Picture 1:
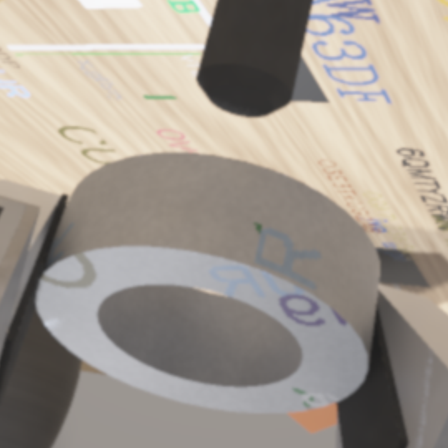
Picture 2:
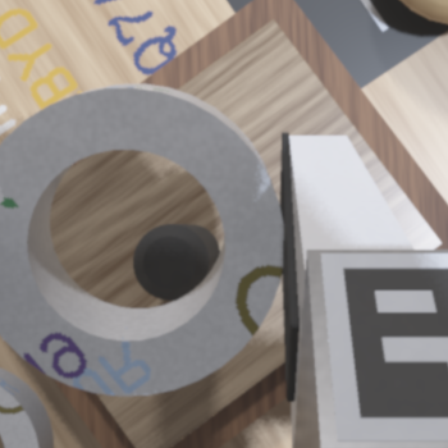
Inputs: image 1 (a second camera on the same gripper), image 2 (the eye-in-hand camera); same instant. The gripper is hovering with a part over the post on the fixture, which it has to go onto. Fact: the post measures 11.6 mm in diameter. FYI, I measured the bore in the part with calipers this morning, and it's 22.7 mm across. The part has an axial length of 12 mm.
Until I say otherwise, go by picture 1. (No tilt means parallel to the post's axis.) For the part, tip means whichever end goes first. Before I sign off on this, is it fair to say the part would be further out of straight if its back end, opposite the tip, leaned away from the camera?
No

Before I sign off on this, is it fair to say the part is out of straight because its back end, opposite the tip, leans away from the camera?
No

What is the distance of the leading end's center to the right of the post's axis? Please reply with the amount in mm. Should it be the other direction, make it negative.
1.8

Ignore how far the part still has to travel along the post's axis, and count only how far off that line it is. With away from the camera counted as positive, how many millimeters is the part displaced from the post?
5.9 mm
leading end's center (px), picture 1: (221, 247)
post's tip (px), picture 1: (240, 102)
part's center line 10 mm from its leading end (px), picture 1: (202, 325)
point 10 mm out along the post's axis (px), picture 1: (221, 180)
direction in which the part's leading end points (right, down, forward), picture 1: [0.19, -0.75, 0.63]
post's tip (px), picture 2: (169, 262)
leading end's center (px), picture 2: (137, 224)
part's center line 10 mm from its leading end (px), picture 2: (128, 243)
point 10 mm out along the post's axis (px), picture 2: (161, 266)
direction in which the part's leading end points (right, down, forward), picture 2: [-0.04, -0.17, 0.99]
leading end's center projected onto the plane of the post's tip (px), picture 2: (153, 225)
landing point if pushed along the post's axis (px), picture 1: (250, 125)
